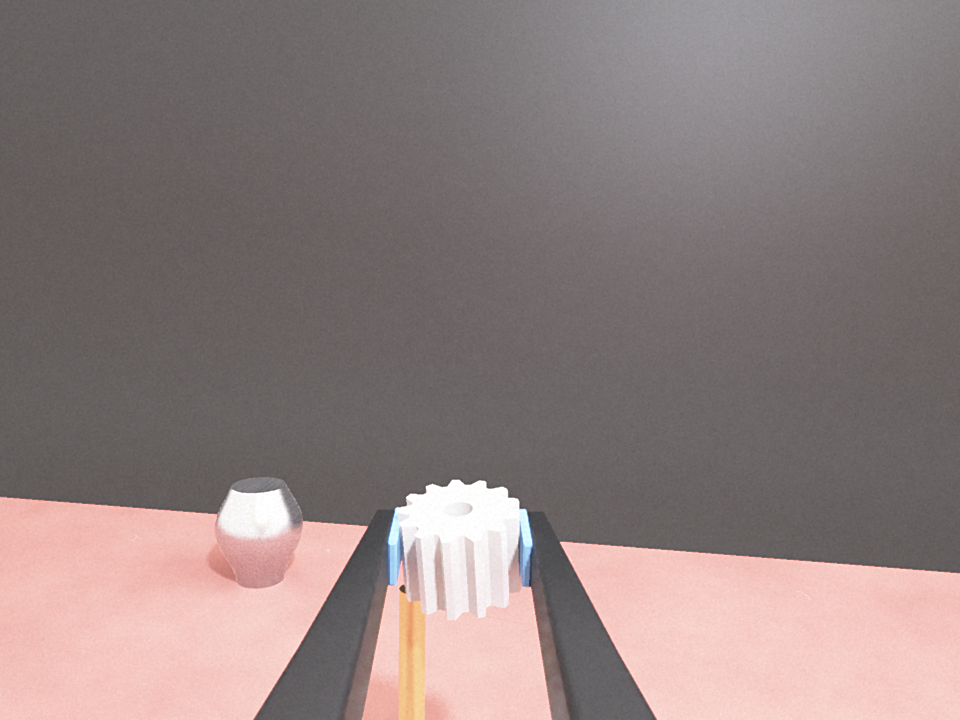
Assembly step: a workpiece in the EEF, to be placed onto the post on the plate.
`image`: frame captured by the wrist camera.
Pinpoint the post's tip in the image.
(412, 588)
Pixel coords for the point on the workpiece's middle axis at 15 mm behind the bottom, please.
(459, 526)
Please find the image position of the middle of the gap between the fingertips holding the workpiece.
(460, 527)
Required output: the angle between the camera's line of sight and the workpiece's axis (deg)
55 degrees
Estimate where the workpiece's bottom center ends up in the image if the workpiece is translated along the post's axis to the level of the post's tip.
(462, 593)
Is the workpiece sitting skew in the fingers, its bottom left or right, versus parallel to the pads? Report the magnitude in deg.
right, 4 degrees
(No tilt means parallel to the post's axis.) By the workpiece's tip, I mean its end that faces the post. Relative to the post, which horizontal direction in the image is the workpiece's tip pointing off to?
Right
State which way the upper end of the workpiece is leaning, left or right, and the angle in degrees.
Left, 4 degrees
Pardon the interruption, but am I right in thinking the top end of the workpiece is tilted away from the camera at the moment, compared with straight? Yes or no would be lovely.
No
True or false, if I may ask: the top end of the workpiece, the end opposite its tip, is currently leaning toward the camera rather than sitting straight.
True
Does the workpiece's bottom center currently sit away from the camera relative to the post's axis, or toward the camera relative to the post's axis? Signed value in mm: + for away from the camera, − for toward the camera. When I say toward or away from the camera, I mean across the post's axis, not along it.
-2.6
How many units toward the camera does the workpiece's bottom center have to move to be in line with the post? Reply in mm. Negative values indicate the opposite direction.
-2.6
